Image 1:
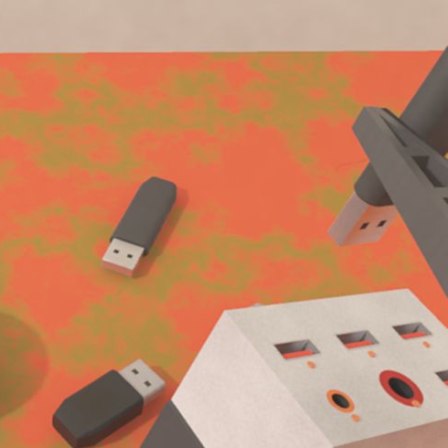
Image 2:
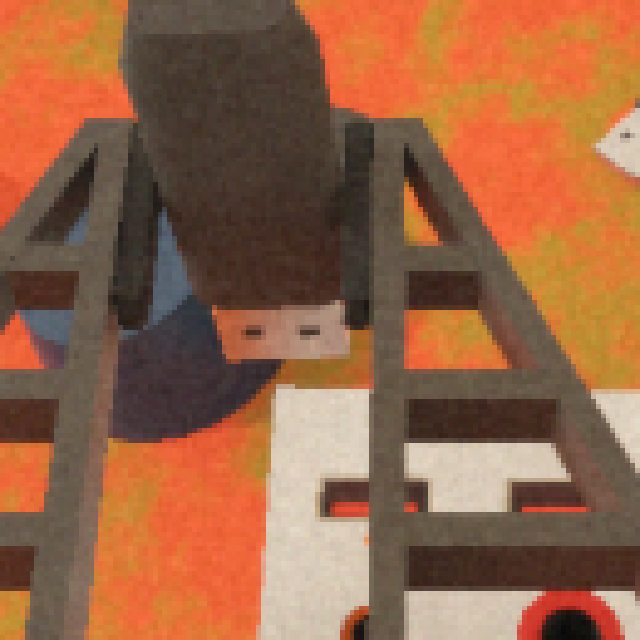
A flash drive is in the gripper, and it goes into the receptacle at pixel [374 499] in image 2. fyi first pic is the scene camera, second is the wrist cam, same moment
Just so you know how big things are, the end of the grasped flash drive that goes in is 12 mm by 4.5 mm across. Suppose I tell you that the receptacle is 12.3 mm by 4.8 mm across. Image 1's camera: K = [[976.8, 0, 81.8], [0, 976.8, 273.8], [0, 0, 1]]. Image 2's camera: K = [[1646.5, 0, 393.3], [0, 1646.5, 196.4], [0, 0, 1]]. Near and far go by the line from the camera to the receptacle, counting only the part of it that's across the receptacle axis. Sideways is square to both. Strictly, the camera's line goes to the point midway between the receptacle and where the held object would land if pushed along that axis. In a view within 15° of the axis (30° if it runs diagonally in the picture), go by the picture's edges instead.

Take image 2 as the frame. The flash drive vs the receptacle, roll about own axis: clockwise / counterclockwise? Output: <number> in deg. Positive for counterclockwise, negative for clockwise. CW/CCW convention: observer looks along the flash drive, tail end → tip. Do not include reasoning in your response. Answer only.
1
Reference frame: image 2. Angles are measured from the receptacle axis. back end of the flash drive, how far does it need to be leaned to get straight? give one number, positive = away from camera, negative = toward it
+3°
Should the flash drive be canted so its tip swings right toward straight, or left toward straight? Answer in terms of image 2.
Left
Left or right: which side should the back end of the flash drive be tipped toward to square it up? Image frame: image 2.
Right
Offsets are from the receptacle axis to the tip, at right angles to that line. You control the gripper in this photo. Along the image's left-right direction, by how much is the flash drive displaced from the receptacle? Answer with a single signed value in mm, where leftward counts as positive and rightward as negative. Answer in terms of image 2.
+8.0 mm
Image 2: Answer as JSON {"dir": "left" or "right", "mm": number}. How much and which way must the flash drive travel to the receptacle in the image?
{"dir": "right", "mm": 8.0}
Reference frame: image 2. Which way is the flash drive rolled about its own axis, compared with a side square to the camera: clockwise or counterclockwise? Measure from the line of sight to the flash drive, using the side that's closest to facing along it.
clockwise
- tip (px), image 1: [352, 237]
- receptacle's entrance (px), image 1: [297, 349]
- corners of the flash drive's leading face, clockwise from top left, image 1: [326, 232], [365, 227], [378, 241], [339, 247]
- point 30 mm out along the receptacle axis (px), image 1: [363, 252]
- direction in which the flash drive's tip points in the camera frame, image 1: [-0.33, 0.69, 0.64]
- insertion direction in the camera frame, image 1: [-0.35, 0.74, 0.57]
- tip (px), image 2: [289, 339]
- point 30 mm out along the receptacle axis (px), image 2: [371, 363]
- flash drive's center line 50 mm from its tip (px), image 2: [209, 10]
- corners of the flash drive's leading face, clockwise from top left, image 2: [229, 321], [350, 317], [350, 358], [226, 362]
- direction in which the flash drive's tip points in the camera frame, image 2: [0.06, 0.55, 0.83]
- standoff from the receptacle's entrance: 35.1 mm
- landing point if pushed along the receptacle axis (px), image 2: [304, 502]
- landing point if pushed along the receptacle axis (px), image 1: [274, 354]
